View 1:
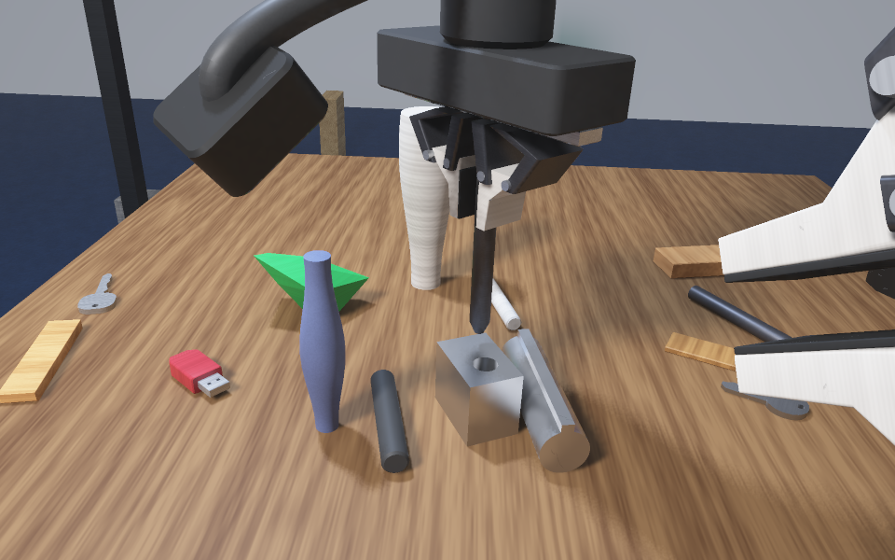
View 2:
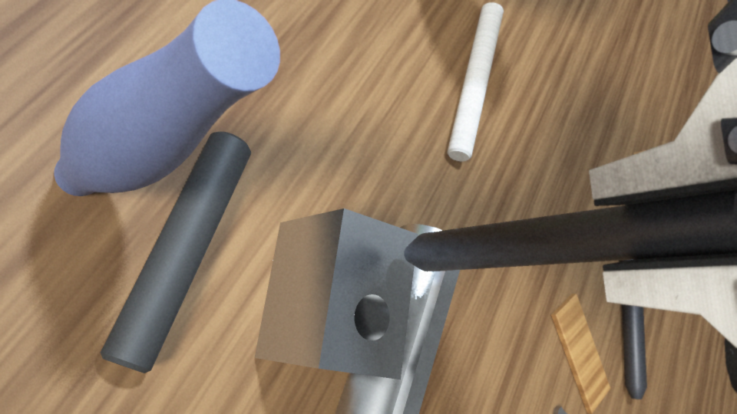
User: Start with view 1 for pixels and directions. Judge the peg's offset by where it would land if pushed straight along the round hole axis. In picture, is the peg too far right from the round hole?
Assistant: No
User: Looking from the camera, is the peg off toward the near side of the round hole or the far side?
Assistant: Far side
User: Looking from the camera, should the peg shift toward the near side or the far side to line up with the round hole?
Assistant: Near side
